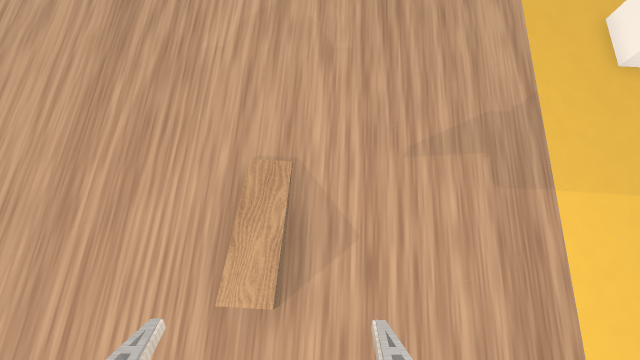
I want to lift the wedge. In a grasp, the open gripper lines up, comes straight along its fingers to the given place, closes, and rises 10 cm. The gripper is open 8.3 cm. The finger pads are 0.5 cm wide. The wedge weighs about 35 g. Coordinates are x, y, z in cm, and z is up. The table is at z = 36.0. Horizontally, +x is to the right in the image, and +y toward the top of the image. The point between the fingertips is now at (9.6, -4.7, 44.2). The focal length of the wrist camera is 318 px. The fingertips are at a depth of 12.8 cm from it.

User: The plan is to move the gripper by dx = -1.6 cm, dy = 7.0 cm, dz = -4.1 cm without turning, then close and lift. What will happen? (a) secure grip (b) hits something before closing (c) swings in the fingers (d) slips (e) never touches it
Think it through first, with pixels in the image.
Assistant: Open fingertips: (187, 185) and (327, 186)
Their height above the table: 4.1 cm
Way in: clear.
Between the pads: nothing. They close 2.7 cm to the side of it.
Answer: e
